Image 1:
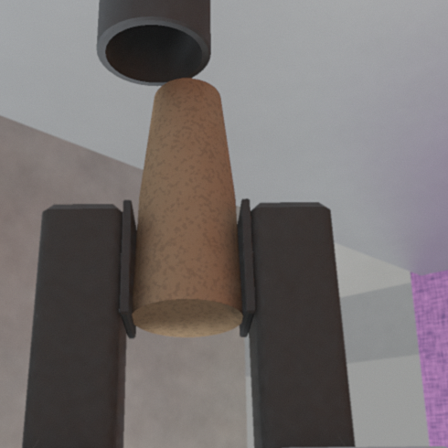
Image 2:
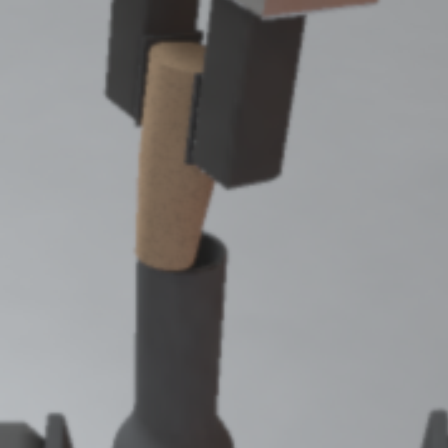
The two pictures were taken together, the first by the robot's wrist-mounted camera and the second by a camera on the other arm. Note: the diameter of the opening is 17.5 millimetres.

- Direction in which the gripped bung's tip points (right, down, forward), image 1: [0.00, -0.90, 0.44]
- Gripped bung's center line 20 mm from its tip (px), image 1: (187, 190)
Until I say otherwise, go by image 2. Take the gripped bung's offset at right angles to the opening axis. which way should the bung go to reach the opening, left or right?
right
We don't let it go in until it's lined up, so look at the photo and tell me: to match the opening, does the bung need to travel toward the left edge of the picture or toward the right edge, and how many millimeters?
Toward the right edge, 4 mm
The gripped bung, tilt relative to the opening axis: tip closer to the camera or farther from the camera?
Closer
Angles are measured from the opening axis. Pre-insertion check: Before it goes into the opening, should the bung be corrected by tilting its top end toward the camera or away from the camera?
Its top end should be tilted 4.3° toward the camera.
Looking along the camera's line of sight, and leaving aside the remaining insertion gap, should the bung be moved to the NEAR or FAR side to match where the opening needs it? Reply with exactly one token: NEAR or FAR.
FAR
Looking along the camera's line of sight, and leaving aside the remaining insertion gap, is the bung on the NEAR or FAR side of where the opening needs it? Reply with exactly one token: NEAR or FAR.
NEAR
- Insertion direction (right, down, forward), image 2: [-0.07, 0.75, 0.65]
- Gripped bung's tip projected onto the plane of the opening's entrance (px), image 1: (187, 83)
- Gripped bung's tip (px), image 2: (164, 256)
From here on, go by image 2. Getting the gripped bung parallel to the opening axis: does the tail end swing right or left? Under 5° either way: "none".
Left
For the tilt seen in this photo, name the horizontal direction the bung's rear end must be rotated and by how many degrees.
Left, 6.3°
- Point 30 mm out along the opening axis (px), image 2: (187, 125)
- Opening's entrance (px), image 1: (154, 55)
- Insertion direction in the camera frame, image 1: [0.00, -0.95, 0.32]
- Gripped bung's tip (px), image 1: (187, 100)
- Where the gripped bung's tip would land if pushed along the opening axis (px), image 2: (163, 271)
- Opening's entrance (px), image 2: (182, 248)
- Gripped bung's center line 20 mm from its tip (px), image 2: (177, 171)
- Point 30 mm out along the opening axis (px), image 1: (150, 210)
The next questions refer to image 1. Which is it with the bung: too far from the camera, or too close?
Too far from the camera, 9 mm.
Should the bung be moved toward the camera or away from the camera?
toward the camera
